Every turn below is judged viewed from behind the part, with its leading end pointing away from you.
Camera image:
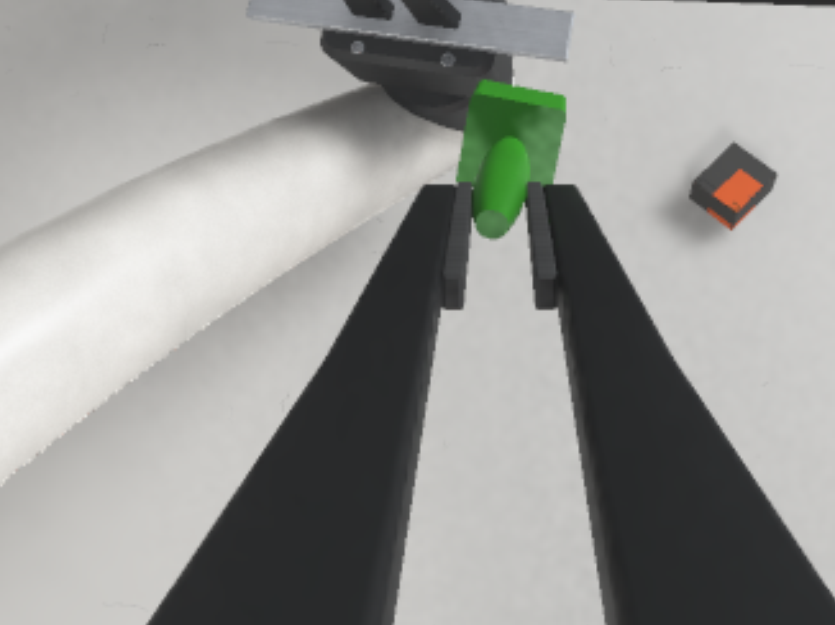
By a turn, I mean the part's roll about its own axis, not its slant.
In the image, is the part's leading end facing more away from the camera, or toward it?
away
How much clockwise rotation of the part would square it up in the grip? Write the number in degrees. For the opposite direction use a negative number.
-10
